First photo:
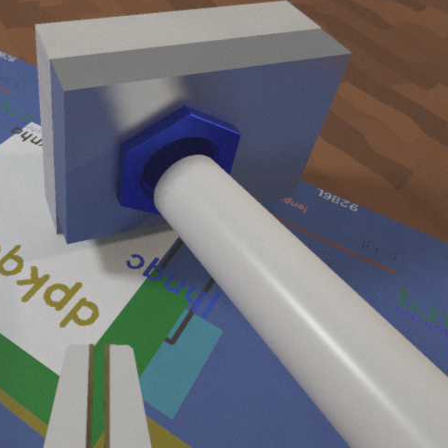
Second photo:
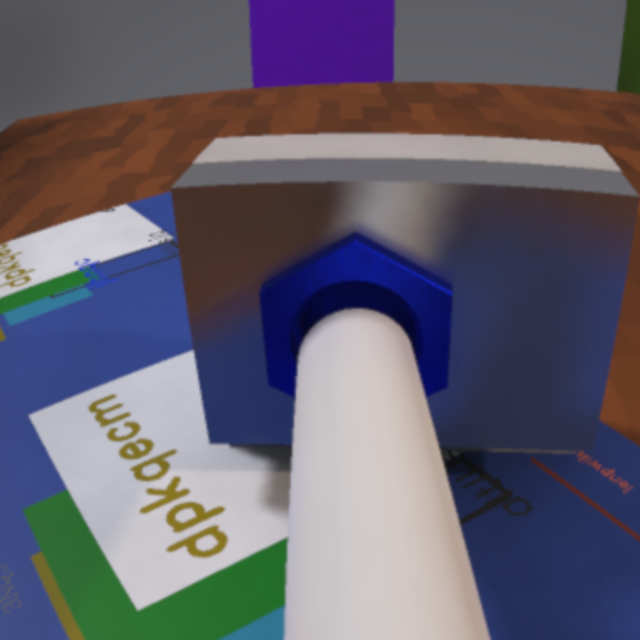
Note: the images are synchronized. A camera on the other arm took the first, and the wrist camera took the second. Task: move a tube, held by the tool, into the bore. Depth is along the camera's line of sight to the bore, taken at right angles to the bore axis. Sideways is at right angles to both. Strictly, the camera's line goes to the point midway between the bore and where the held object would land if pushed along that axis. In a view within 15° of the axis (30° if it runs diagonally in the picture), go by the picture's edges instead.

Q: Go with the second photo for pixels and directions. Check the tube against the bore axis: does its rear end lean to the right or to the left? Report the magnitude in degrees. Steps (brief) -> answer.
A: Tip at (356, 363)
50 mm back along its center line: (366, 466)
If it were straight, that would be at (338, 494)
The difference has a component of 23.7 px to the right
At about 5.11 px/mm, that's 23.7 / 5.11 = 4.6 mm
Its rear end leans asin(4.6 / 50) = 5° that way, so its tip points to the left
So: 5 degrees right

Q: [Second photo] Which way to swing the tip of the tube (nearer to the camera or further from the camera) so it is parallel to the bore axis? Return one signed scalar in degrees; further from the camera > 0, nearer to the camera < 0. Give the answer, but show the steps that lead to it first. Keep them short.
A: If it were straight, the tube would be seen about 31° from end-on
It's seen about 23° from end-on
Its rear end leans 31 - 23 = 8° nearer to the camera, so its tip points further from the camera
So: -8

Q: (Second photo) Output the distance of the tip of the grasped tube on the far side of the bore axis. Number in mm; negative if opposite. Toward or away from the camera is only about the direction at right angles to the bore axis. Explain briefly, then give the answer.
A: The second photo: tip at (356, 363), bore at (356, 341)
The first photo: tip at (186, 186), bore at (180, 171)
Let g be the gap along the axis, d the offset away from the second photo's camera, and s the offset to the right in the second photo
s ≈ 0.8 mm
In the second photo it looks 5.5 mm out along the axis: 0.49 g + 0.87 d = 5.5
In the first photo it looks 6.5 mm out along the axis: 0.76 g + 0.51 d + 0.4 s = 6.5
Solving: g = 6.3 mm, d = 2.8 mm
So: 2.8
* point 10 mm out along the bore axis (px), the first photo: (190, 188)
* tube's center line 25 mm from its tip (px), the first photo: (223, 225)
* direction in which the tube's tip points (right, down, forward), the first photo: [-0.41, -0.53, 0.74]
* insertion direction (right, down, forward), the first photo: [-0.30, -0.65, 0.69]
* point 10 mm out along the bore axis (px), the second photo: (353, 361)
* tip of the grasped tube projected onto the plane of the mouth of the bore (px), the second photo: (357, 350)
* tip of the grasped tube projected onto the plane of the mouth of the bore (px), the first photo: (180, 176)

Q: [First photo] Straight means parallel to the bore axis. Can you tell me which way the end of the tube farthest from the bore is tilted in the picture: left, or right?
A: Right

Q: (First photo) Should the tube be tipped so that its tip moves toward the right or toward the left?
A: Its tip should move toward the right.

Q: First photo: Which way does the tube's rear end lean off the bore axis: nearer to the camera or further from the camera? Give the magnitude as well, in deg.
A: 3 degrees nearer

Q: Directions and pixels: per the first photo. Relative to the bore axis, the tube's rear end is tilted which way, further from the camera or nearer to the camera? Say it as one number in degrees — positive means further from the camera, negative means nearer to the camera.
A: -3

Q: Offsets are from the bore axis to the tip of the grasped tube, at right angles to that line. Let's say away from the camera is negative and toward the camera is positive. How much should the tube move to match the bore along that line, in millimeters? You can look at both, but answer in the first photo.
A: +2.7 mm
